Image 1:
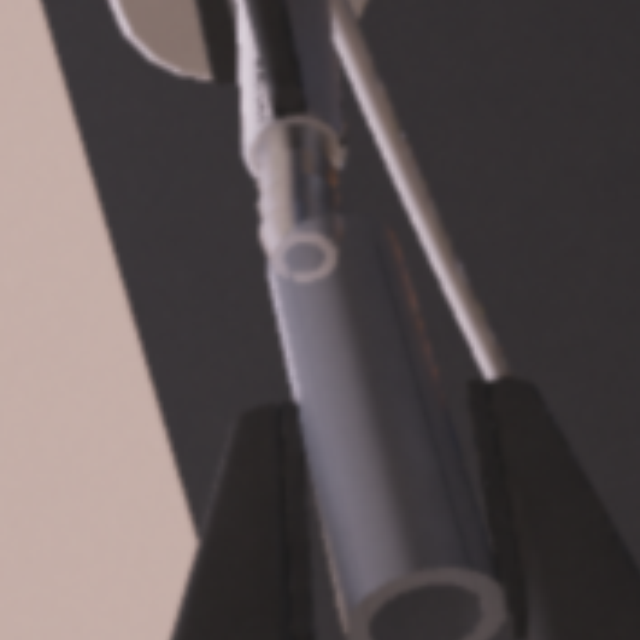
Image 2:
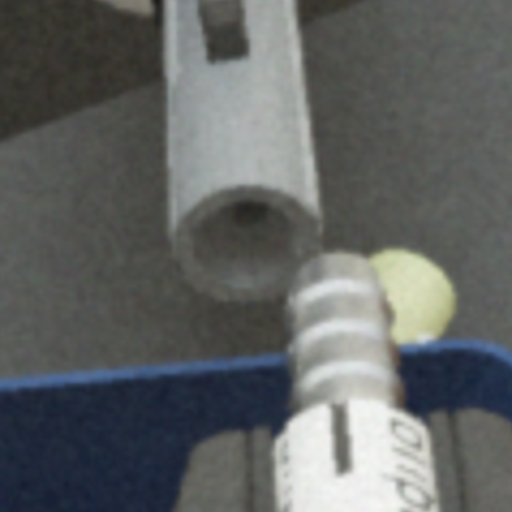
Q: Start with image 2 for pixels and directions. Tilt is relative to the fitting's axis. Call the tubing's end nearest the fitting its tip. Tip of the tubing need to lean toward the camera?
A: No
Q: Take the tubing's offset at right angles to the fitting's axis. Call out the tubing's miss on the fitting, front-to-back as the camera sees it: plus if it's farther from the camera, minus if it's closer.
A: +4.0 mm
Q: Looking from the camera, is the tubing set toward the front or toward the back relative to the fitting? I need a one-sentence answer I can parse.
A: It is set toward the back.
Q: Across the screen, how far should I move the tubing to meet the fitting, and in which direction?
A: 7.7 mm to the right
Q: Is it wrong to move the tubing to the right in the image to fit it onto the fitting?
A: No
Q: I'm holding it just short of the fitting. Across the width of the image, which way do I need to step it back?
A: To the right.
